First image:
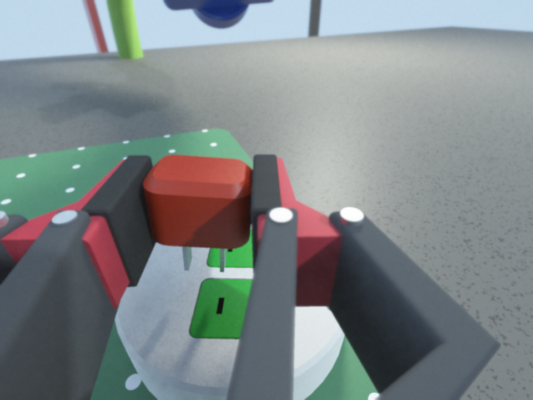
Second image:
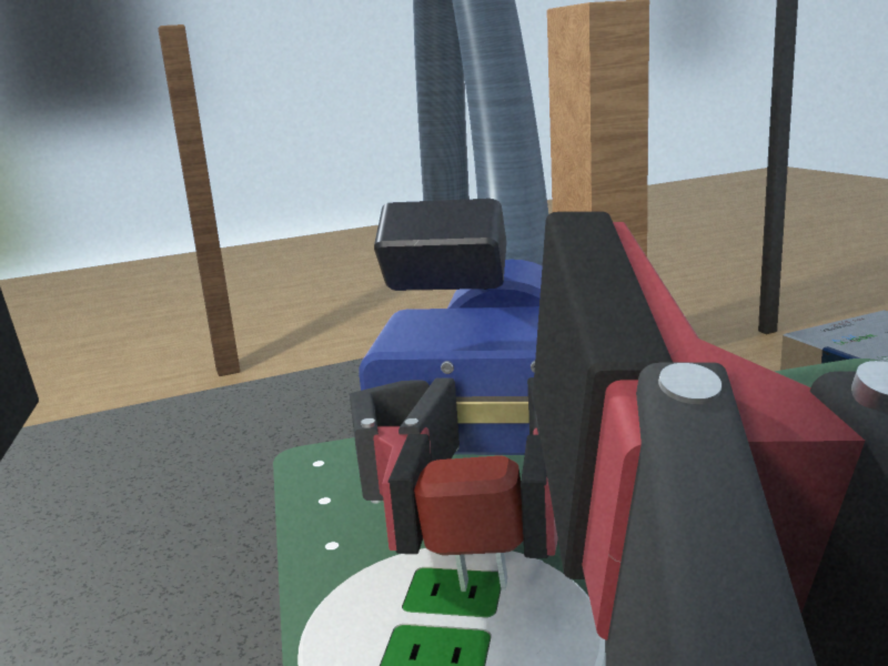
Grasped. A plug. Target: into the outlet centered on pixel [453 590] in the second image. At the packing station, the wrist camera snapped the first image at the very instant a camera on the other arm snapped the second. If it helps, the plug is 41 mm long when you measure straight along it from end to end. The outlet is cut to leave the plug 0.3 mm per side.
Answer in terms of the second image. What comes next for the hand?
Tilt the plug's rear end 5° to the right, pivoting on its tip. Turn it 2° clockwise, as seen from its rear end. Shift the plug 10.1 mm to the left and 12.1 mm further from the camera. Then guide it straight in.
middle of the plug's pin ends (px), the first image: (205, 265)
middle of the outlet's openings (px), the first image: (237, 305)
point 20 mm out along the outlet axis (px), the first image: (234, 267)
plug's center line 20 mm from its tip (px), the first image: (203, 223)
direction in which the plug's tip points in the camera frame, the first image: [-0.09, 0.82, 0.56]
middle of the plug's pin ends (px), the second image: (484, 585)
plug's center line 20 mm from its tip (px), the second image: (475, 530)
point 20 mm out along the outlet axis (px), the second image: (449, 538)
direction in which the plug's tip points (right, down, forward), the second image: [0.16, 0.94, 0.30]
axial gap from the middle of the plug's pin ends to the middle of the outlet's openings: 10.1 mm
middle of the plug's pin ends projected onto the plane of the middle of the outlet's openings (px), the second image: (486, 612)
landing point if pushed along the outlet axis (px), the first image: (208, 283)
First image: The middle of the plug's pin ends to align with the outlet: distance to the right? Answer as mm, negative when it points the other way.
9.6
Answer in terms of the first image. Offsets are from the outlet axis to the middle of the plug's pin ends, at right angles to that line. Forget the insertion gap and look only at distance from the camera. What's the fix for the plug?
Move it toward the camera.
